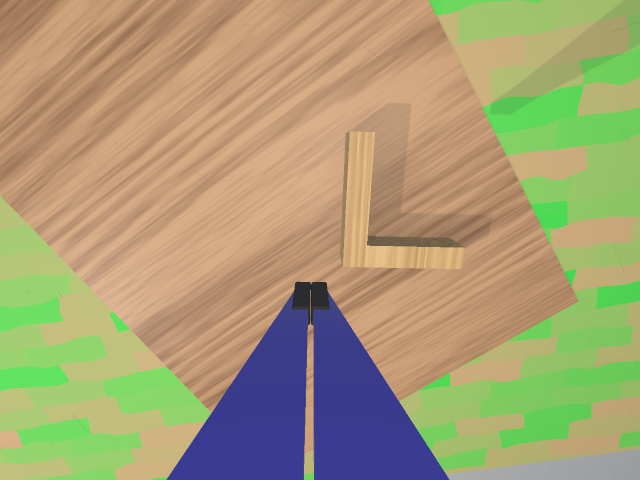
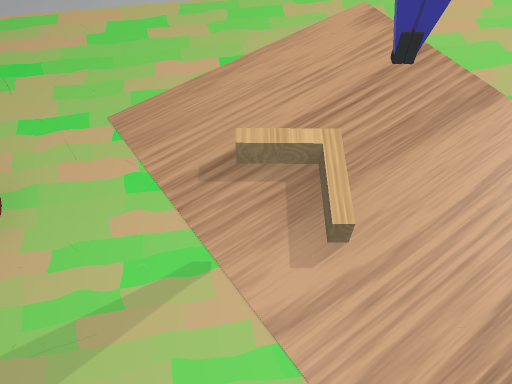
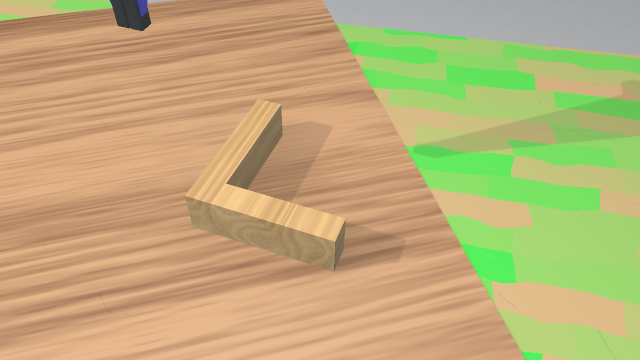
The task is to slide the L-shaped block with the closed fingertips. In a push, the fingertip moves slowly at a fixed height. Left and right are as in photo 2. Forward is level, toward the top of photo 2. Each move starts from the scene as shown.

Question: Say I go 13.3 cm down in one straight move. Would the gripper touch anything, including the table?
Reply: Yes

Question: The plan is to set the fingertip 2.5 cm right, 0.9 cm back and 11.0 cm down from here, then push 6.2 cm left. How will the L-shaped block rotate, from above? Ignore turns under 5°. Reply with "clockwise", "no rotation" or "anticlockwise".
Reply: no rotation

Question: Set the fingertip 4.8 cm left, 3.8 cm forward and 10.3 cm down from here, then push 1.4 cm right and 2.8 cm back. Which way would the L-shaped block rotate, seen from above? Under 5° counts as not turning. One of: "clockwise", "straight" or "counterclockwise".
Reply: clockwise
